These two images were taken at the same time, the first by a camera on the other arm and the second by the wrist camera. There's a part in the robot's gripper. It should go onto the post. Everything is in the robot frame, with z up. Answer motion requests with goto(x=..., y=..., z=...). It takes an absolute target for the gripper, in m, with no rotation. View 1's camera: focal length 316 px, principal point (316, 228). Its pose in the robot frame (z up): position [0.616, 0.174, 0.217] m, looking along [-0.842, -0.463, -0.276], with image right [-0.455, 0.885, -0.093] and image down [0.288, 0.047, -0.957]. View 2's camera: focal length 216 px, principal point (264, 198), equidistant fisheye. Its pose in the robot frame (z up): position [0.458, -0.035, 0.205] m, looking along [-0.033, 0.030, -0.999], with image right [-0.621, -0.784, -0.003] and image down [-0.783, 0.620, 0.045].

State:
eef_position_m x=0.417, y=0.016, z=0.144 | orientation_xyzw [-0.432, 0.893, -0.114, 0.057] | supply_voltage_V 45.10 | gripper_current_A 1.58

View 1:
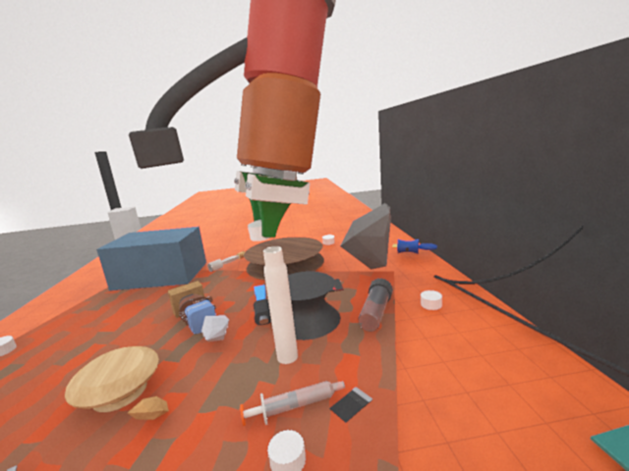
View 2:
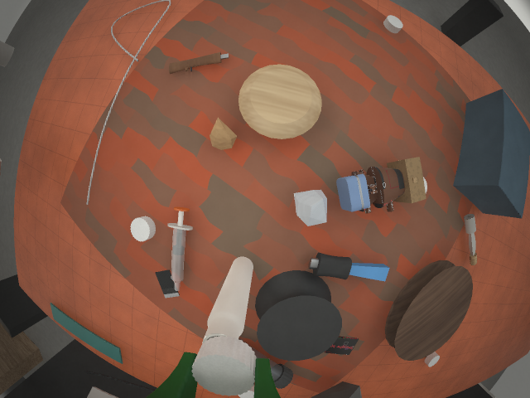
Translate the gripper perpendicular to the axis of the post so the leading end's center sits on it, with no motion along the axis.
goto(x=0.417, y=0.023, z=0.144)
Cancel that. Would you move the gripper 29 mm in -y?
goto(x=0.417, y=-0.013, z=0.144)
